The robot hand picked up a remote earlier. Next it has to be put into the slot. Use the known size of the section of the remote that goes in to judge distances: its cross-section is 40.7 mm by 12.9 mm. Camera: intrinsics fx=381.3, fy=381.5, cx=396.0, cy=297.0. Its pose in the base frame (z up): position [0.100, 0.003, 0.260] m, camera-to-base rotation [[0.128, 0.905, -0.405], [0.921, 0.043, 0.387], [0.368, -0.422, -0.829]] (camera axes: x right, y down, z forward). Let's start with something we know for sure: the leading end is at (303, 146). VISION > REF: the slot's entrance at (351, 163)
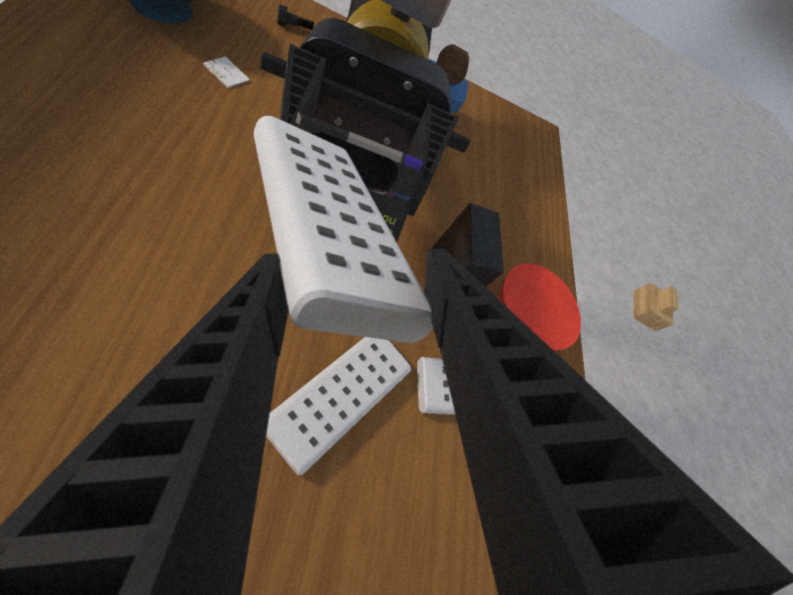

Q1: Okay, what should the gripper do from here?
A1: Tilt the remote's tail end 13.2 degrees left and 22.8 degrees up in the image, pivoting on its leading end. Roll it 7.2 degrees counterclockwise, as seen from its tail end. Shift the remote 19.9 mm right and 7.7 mm down in the image. Then push it straight in.

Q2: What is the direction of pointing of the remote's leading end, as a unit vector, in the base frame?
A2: [-0.93, -0.08, -0.37]

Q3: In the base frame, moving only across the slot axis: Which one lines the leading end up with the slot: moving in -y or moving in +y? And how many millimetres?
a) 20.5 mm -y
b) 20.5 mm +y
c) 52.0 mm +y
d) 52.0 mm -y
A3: b

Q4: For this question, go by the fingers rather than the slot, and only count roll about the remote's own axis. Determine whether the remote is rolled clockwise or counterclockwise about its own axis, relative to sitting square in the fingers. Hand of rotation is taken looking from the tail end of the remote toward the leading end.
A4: clockwise

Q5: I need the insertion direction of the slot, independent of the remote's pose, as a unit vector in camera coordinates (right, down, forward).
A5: [-0.11, -0.38, 0.92]

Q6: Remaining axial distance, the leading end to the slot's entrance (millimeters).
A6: Hard to tell from nearly end-on: roughly 0 to 14 mm. A look from the side would help.

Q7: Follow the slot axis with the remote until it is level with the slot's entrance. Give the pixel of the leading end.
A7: (305, 146)

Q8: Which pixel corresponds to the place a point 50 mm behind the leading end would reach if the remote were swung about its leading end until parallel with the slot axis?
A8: (284, 149)
